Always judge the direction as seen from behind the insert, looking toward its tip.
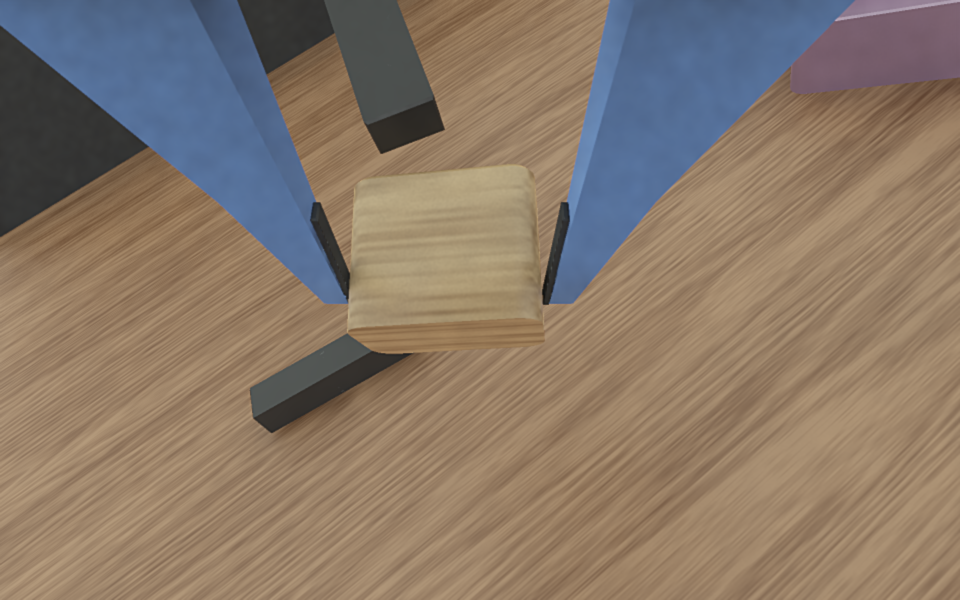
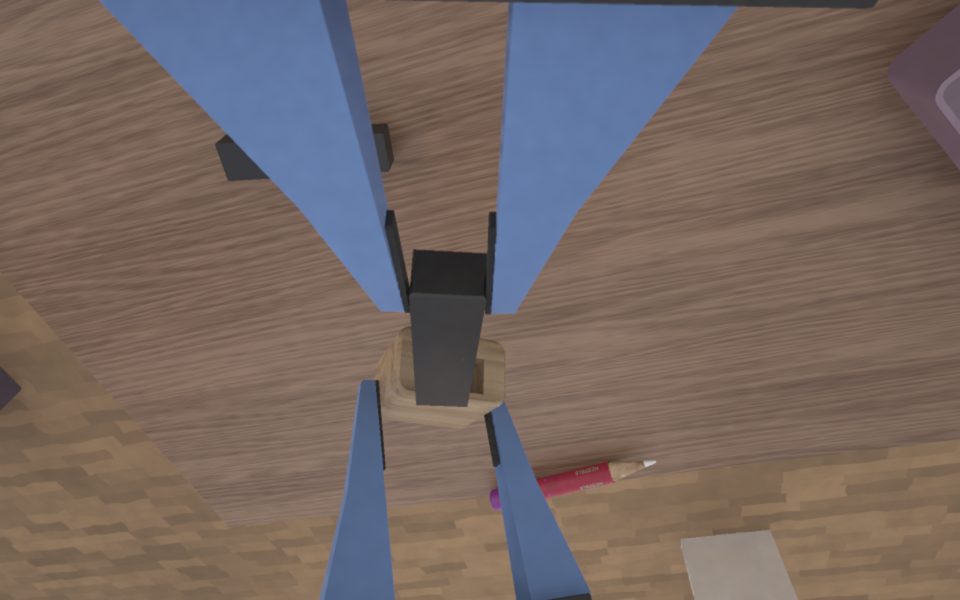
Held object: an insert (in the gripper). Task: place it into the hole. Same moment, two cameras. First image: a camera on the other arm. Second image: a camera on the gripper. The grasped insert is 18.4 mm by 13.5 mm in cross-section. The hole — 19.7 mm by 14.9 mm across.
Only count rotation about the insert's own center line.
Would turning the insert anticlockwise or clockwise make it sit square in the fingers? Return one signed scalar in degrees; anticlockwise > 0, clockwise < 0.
0
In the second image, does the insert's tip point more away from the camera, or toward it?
away
